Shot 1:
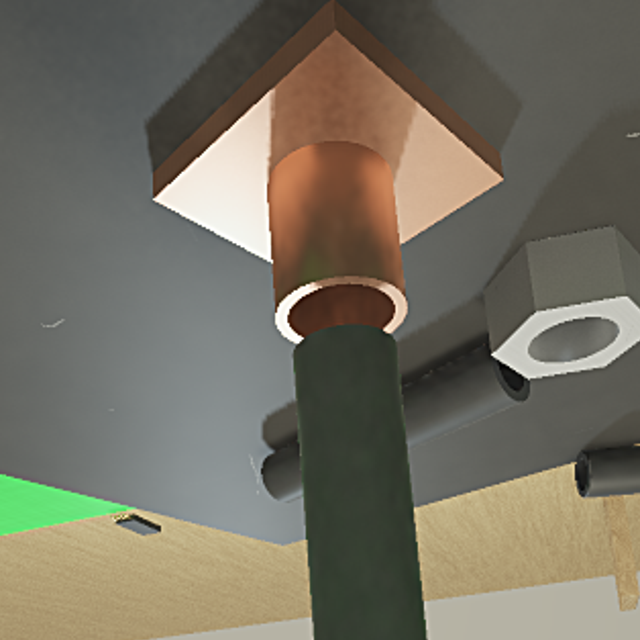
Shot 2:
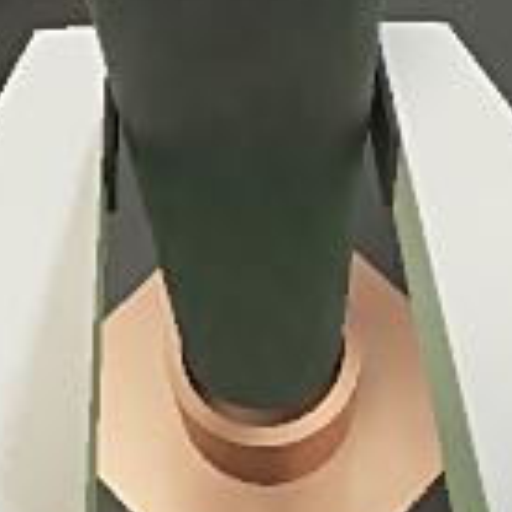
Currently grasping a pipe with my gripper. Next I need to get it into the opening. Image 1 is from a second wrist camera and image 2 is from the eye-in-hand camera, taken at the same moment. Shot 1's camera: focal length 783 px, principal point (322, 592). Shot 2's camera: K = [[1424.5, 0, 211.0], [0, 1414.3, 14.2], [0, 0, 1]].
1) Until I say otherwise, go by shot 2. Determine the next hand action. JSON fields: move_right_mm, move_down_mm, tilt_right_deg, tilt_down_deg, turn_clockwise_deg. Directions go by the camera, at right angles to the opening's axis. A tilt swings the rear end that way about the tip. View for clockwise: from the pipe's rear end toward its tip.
{"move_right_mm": 0.0, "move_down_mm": 0.0, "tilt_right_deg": 0, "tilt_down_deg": 0, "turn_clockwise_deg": 0}
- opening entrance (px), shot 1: (341, 315)
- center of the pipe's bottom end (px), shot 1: (344, 352)
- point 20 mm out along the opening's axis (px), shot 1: (349, 404)
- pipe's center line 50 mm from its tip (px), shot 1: (365, 586)
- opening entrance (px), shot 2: (262, 344)
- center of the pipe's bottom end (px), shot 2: (261, 328)
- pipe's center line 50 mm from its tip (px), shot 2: (251, 199)
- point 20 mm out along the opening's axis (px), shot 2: (259, 303)
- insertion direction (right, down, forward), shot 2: [0.05, 0.47, 0.88]
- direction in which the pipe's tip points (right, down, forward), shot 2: [0.05, 0.46, 0.89]
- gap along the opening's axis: 0.0085 m
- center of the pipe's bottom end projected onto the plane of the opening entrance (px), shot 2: (262, 344)
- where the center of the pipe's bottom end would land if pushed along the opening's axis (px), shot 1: (341, 315)
